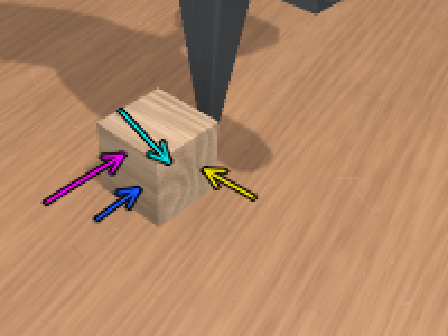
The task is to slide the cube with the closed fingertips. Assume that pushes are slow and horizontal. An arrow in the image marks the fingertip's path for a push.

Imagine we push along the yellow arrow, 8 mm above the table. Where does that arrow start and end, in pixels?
From (253, 197) to (205, 170)

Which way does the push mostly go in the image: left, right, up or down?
left

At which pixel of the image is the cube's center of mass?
(158, 155)

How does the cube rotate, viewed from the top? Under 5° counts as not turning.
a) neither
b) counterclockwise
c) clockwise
b
